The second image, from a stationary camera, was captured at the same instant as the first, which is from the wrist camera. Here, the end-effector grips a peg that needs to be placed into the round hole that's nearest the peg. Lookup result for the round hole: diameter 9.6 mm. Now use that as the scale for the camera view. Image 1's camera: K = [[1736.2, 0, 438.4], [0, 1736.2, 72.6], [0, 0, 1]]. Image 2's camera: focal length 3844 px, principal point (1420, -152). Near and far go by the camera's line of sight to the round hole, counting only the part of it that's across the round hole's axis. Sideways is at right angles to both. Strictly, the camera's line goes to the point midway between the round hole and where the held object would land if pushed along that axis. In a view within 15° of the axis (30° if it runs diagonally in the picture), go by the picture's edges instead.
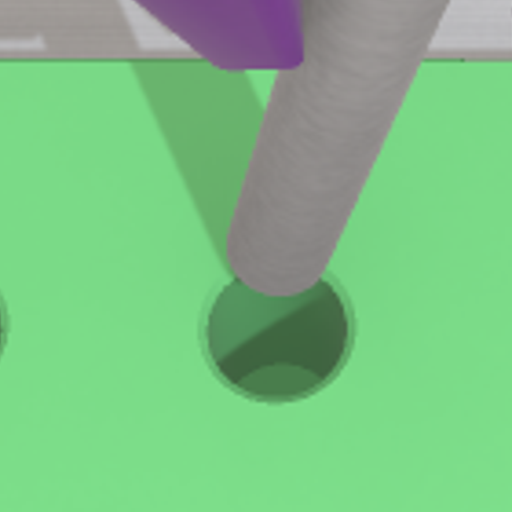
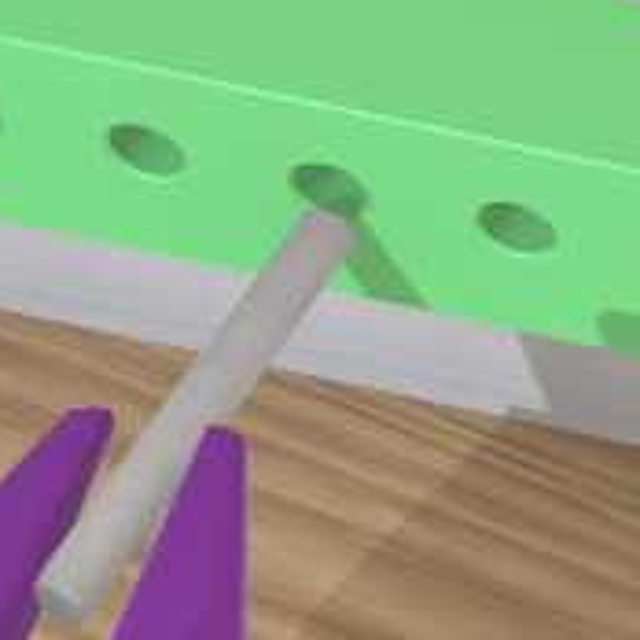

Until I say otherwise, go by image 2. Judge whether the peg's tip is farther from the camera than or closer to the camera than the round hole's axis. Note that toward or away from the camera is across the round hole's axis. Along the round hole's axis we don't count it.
Farther
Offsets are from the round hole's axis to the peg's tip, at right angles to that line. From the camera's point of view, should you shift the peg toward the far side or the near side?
The near side
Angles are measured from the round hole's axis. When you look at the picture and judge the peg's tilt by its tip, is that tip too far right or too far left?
The tip is too far right.
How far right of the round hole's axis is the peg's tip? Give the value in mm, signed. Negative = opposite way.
2
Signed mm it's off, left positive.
-2 mm
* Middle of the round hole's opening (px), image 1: (277, 326)
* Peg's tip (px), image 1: (278, 246)
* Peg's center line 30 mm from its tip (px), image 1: (354, 47)
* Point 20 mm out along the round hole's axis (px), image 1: (272, 215)
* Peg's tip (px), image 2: (328, 229)
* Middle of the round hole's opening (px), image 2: (329, 192)
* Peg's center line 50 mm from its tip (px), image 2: (99, 546)
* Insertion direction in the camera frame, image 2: [0.19, -0.69, 0.70]
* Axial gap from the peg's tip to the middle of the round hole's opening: 2 mm
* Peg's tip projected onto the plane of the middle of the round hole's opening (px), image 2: (334, 218)
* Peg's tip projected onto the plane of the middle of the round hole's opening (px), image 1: (278, 255)
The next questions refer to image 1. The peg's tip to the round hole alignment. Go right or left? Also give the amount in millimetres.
0 mm
